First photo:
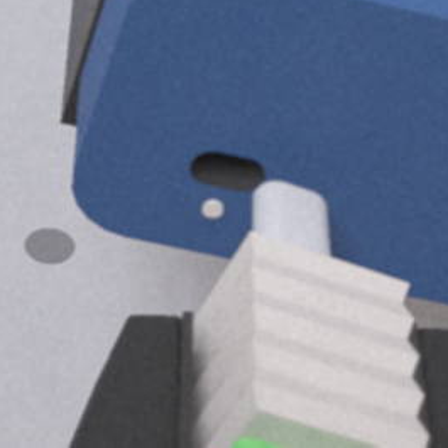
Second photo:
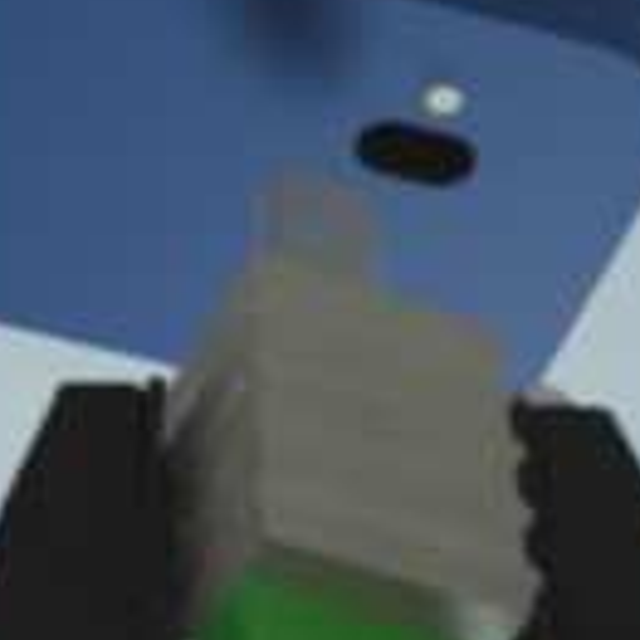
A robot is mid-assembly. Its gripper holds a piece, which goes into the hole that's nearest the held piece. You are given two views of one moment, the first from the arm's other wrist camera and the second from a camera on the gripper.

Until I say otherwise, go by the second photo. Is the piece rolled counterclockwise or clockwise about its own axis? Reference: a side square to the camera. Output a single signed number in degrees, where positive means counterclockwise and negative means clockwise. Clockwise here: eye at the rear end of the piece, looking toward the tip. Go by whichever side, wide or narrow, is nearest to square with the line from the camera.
-27
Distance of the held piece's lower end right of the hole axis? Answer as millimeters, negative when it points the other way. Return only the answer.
-5.9
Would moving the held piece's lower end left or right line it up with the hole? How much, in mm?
Right, 5.9 mm
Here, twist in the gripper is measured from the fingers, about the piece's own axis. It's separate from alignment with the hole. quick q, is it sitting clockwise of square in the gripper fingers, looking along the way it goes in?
yes
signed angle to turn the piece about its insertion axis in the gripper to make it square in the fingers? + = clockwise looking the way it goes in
-21°
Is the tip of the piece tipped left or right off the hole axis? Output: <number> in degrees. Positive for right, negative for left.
-2
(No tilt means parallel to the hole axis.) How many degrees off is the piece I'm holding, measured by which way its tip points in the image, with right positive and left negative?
-2°
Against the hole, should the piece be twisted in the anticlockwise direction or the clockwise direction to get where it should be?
anticlockwise
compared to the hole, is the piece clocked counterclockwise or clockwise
clockwise
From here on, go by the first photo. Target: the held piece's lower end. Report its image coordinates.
(289,201)
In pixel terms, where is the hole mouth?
(227,171)
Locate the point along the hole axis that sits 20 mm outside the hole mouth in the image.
(233,323)
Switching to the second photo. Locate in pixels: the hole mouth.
(414,154)
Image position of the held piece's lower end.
(318,202)
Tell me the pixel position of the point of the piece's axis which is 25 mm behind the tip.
(333,538)
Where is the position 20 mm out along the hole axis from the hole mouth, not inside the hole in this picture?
(427,405)
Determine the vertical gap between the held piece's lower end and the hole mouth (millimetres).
4.5 mm
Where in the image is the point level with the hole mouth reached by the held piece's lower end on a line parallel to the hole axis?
(318,151)
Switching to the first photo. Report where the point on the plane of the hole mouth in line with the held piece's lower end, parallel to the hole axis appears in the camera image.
(286,170)
